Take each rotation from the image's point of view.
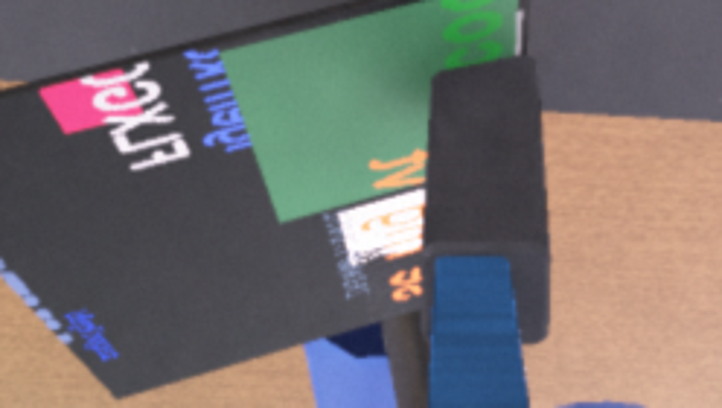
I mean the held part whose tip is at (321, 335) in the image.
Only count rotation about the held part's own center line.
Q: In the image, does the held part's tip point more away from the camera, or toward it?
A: away

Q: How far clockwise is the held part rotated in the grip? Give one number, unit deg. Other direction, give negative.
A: -16
